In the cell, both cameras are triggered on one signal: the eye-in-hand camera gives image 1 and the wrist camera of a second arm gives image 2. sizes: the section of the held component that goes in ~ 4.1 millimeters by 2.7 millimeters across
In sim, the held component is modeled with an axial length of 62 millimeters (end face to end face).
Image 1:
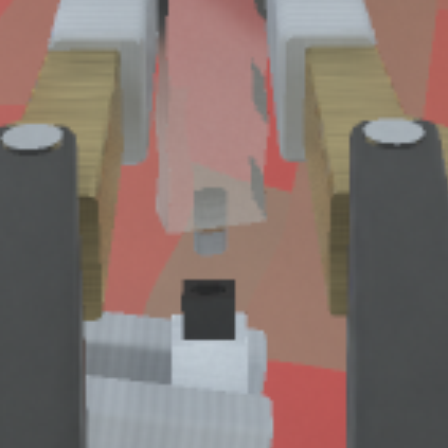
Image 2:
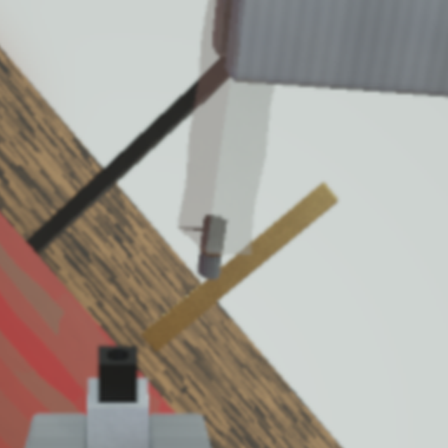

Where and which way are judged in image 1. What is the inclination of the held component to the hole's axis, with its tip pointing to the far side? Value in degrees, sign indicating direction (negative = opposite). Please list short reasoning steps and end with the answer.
Tip at (210, 249)
30 mm back along its center line: (211, 24)
If it were straight, that would be at (207, 15)
The difference has a component of 7.4 px to the near side
At about 2.45 px/mm, that's 7.4 / 2.45 = 3.0 mm
Its back end leans asin(3.0 / 30) = 6° that way, so its tip points to the far side
So: 6
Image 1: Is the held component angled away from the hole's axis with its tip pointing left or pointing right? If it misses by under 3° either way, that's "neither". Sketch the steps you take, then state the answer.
Tip at (210, 249)
30 mm back along its center line: (211, 24)
If it were straight, that would be at (207, 15)
The difference has a component of 4.3 px right
At about 8.56 px/mm, that's 4.3 / 8.56 = 0.5 mm
Its back end leans asin(0.5 / 30) = 1° that way, so its tip points left
So: neither
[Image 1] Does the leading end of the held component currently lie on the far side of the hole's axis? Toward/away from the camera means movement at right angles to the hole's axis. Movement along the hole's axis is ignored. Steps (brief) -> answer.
Image 1: tip at (210, 249), hole at (208, 289)
Image 2: tip at (207, 274), hole at (117, 354)
Let g be the gap along the axis, d the offset away from image 1's camera, and s the offset to the right in image 1
s ≈ 0.3 mm
In image 1 it looks 4.8 mm out along the axis: 0.89 g + 0.46 d = 4.8
In image 2 it looks 12.4 mm across the axis (right is positive): -1.0 d = 12.4
Solving: g = 11.8 mm, d = -12.4 mm
So: no
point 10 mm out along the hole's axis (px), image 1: (207, 220)
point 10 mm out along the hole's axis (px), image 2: (117, 287)
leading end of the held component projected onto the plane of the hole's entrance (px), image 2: (204, 353)
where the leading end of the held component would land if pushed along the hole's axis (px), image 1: (211, 335)
